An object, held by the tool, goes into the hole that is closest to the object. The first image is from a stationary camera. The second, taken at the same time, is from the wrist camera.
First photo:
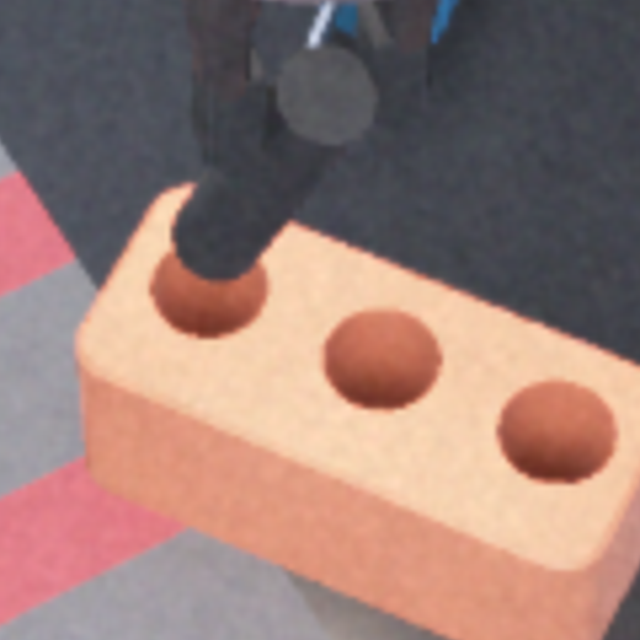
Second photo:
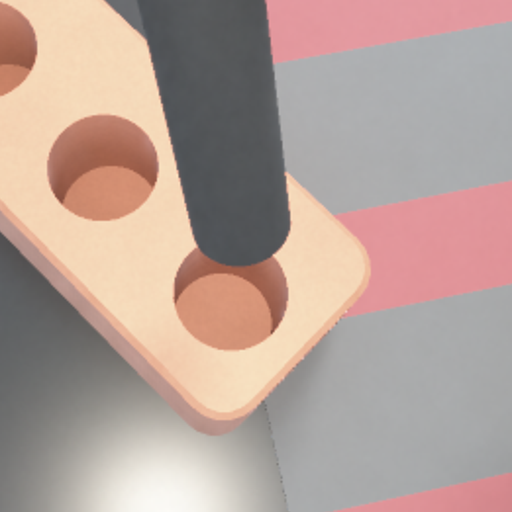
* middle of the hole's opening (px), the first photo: (209, 287)
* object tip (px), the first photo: (216, 236)
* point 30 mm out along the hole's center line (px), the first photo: (205, 178)
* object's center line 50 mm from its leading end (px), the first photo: (298, 130)
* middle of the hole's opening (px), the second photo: (230, 292)
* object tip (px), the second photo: (241, 223)
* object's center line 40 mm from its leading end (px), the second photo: (208, 38)
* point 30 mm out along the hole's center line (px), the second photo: (242, 252)
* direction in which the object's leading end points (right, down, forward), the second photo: [0.12, 0.62, 0.77]
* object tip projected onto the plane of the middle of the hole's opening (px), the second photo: (232, 257)
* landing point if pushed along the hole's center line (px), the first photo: (219, 318)
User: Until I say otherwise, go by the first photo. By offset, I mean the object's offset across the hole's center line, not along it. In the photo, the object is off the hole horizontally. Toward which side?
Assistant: The right side
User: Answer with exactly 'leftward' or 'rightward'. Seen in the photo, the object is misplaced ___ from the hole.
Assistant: rightward
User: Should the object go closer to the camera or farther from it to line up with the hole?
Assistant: Farther
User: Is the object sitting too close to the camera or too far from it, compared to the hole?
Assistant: Too close
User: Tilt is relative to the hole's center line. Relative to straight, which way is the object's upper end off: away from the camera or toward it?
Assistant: Its upper end is off toward the camera.
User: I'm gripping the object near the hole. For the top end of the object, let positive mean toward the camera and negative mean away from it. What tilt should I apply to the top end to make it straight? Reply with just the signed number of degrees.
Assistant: -16
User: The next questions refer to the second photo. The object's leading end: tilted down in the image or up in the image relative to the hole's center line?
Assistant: down
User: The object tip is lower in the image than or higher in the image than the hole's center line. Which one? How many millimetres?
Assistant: higher, 6 mm
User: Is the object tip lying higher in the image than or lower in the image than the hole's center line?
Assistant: higher
